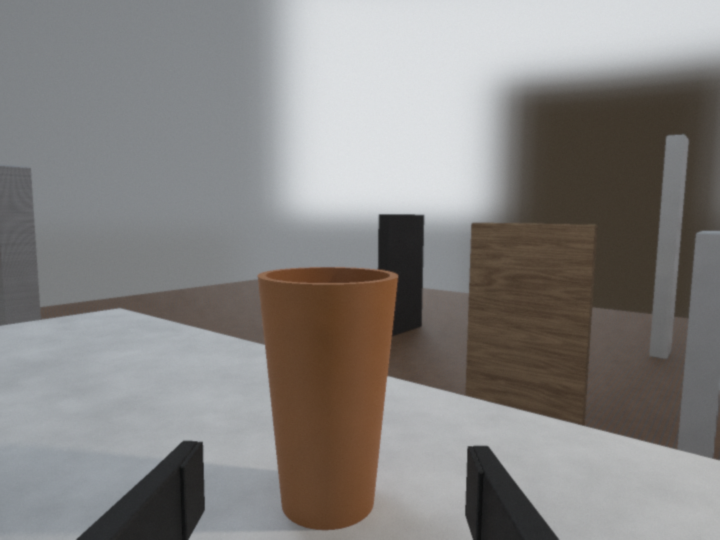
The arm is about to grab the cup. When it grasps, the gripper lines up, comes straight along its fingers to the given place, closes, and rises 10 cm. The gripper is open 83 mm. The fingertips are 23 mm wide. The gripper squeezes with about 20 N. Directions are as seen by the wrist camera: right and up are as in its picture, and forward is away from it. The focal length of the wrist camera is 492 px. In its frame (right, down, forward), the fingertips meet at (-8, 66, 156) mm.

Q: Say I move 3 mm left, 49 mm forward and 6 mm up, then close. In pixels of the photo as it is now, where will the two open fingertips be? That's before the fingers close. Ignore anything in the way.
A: (234, 411) and (433, 415)

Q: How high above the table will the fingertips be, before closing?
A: 55 mm

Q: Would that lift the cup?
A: No.

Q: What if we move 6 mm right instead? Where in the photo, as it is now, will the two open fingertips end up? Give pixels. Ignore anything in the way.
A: (223, 475) and (485, 480)

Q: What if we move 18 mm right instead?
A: (260, 475) and (522, 480)

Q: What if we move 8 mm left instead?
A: (180, 475) and (442, 480)

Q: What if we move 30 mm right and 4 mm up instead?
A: (298, 464) and (560, 469)

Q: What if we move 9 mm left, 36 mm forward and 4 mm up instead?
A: (209, 426) and (421, 429)

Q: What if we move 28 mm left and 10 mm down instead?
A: (116, 506) and (376, 511)

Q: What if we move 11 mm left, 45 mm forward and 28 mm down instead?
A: (213, 497) and (416, 501)

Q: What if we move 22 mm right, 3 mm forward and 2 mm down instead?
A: (275, 476) and (532, 480)
